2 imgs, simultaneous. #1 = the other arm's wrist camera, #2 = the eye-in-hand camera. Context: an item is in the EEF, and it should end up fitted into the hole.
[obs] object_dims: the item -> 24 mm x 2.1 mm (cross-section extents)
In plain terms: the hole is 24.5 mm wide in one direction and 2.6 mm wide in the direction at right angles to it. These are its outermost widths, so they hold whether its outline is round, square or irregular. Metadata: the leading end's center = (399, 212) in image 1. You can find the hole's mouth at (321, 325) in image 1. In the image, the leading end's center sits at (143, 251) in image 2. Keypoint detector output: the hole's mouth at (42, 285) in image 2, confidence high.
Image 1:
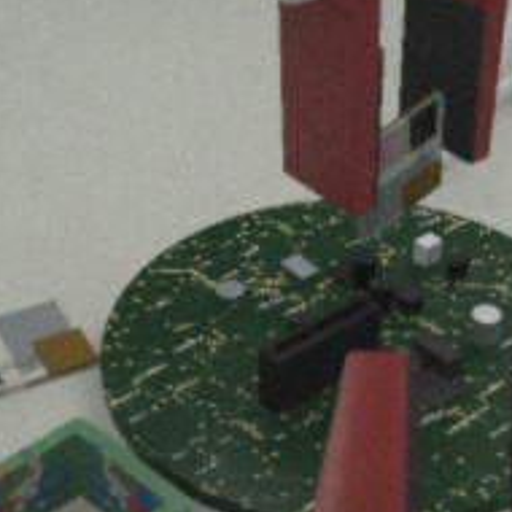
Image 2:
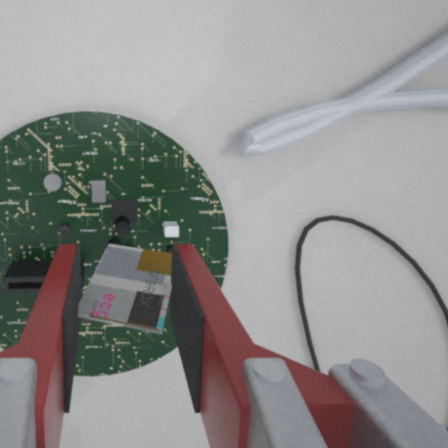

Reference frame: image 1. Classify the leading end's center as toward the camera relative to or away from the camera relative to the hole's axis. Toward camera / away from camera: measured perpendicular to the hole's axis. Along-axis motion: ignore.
Away

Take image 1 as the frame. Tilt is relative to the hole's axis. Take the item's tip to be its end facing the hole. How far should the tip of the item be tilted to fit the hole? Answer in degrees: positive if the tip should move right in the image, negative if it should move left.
-3°

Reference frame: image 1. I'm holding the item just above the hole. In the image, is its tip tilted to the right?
Yes

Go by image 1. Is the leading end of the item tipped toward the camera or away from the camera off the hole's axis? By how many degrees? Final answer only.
21 degrees away

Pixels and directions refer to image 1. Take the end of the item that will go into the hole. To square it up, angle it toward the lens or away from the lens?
Toward the lens

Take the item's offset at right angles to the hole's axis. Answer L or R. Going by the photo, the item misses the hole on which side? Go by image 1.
R

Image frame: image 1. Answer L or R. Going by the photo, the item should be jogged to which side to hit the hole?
L
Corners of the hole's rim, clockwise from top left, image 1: (270, 347), (361, 298), (370, 304), (278, 354)
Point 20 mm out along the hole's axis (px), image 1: (323, 243)
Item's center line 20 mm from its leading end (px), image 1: (398, 157)
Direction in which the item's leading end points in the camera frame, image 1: [0.01, 0.67, 0.75]
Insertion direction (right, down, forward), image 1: [-0.05, 0.89, 0.45]
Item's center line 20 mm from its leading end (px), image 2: (128, 292)
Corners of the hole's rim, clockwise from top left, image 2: (8, 282), (76, 281), (77, 287), (8, 289)
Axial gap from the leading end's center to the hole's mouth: 5.1 mm
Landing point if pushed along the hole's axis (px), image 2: (141, 245)
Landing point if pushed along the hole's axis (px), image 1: (398, 231)

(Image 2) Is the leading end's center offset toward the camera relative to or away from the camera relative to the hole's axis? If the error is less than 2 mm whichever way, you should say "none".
Toward

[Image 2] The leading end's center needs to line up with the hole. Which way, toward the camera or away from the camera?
Away

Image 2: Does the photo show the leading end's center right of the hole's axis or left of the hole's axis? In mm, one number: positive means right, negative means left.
33.5

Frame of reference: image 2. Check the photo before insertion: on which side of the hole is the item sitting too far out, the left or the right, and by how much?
The right, 33.5 mm
